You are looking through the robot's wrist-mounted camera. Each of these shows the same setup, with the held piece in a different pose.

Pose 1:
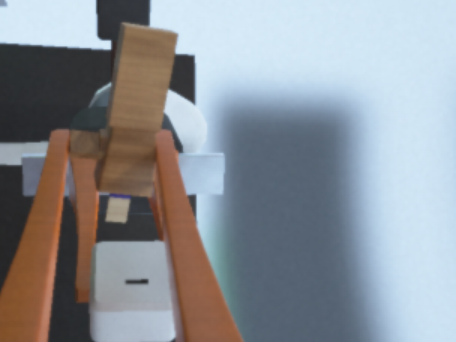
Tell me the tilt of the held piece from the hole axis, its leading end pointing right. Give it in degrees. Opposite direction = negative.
-8

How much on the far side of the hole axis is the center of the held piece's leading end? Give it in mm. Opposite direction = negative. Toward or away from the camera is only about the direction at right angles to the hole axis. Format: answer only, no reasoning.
7.7

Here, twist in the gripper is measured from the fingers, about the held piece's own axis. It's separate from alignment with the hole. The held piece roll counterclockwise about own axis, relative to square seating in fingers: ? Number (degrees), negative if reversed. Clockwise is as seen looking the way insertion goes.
6

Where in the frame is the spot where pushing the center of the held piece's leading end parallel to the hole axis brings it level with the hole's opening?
(115, 262)

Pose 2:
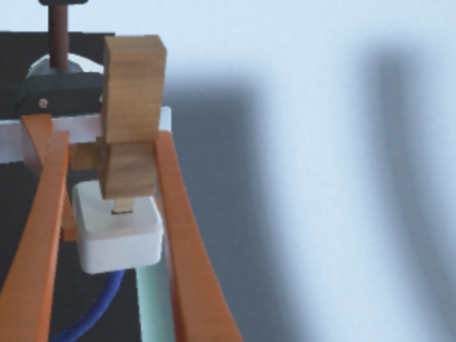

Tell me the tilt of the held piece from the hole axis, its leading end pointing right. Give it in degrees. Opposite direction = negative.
-1

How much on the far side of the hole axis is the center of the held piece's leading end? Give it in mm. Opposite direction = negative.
-1.5

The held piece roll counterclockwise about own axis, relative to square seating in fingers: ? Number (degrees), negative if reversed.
9

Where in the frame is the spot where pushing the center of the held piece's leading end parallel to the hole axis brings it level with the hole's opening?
(123, 214)

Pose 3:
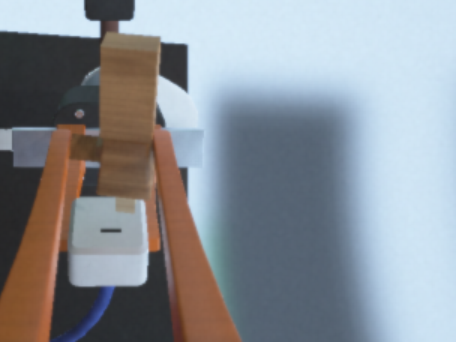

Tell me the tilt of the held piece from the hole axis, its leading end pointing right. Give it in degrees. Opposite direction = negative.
0

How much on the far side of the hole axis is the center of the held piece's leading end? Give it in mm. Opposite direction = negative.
-3.7

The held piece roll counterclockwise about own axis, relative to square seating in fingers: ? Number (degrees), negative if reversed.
-10

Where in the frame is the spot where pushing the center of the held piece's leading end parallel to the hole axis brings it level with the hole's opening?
(124, 238)

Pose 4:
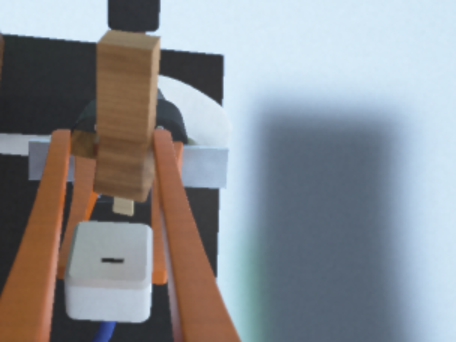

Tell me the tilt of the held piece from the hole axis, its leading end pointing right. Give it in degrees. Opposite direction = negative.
-1

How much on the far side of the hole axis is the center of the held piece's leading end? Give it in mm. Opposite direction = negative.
9.6

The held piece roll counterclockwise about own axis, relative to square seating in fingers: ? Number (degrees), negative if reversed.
-17

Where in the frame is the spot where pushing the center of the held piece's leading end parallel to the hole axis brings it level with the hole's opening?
(123, 238)

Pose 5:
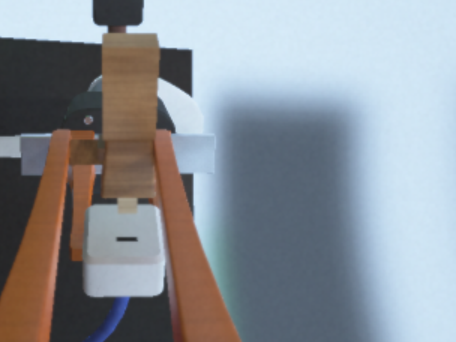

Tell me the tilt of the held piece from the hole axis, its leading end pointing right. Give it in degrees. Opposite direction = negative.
0

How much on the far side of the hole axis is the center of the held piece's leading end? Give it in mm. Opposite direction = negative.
0.0

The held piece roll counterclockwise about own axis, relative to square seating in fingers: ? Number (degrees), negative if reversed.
0

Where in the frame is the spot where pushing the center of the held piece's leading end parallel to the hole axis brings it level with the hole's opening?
(126, 239)

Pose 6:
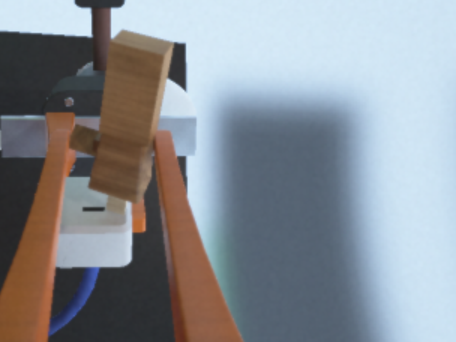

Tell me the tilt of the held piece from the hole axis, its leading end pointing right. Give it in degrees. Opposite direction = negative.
-7

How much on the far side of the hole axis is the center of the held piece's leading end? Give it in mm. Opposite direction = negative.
-2.9

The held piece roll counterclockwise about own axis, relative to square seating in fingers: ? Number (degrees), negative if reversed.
-20

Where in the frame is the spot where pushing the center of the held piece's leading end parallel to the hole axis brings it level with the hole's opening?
(115, 214)

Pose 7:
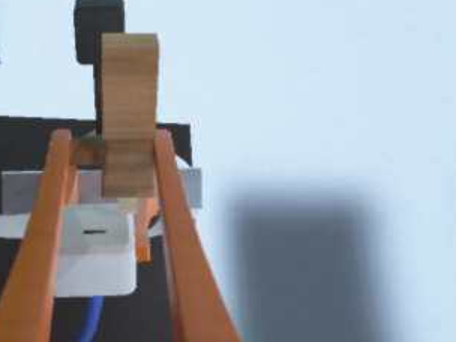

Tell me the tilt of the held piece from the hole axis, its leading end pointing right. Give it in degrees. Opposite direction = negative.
-1

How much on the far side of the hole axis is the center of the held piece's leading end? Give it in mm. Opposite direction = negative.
5.8

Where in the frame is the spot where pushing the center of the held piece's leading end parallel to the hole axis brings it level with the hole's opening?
(127, 220)

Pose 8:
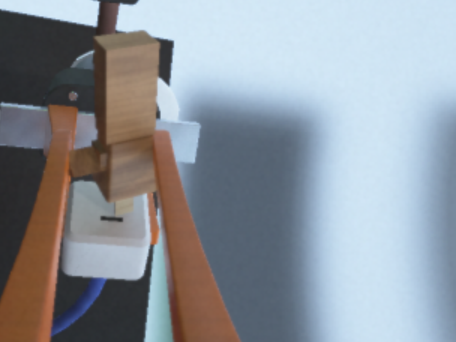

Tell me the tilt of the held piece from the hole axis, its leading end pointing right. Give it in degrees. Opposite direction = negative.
7

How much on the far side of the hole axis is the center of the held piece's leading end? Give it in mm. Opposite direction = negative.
2.9

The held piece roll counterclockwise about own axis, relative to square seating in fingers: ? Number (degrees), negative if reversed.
21

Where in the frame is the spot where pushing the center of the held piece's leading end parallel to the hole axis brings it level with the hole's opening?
(123, 214)
